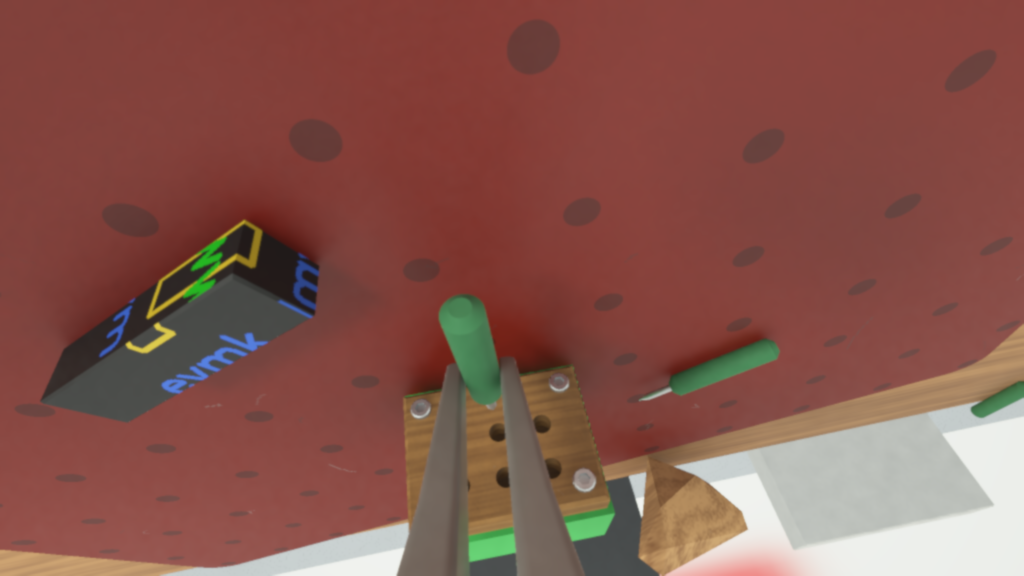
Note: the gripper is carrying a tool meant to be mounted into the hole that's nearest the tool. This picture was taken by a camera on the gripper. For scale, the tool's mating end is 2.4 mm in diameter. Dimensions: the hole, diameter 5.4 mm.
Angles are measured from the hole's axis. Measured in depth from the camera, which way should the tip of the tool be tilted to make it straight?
Toward the camera
